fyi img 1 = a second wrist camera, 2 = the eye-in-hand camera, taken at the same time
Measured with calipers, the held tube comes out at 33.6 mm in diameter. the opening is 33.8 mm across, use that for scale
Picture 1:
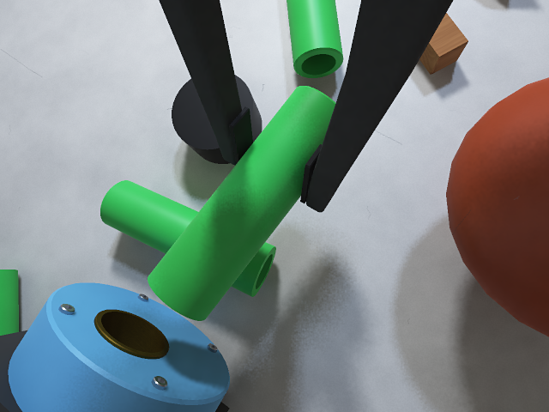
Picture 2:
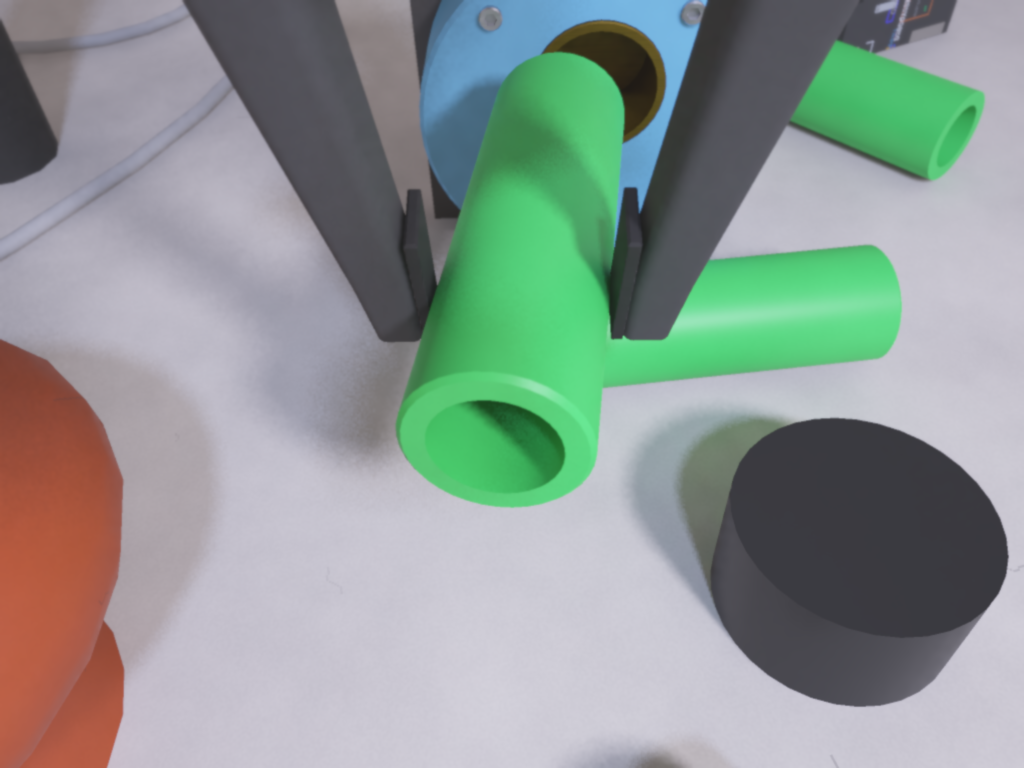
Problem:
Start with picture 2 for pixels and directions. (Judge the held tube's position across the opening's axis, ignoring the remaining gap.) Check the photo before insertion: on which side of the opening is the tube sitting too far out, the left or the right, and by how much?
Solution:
The left, 11.4 mm
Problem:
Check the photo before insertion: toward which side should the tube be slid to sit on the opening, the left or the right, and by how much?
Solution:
The right, 11.4 mm
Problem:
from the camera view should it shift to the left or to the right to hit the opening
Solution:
to the right
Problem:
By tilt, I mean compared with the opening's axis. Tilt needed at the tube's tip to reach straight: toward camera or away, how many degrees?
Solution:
Toward, 2°
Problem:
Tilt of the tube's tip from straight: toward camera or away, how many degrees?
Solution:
Away, 2°
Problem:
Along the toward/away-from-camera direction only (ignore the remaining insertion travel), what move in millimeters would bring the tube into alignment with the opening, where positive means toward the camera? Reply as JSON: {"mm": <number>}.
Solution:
{"mm": -8.5}
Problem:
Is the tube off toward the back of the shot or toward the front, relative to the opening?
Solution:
Toward the front
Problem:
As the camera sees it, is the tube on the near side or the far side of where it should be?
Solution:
the near side
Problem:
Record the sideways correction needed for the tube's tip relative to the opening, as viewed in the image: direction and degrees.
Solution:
Left, 7°
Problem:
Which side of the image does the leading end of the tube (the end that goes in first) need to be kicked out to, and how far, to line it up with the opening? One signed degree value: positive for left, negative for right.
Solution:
7°
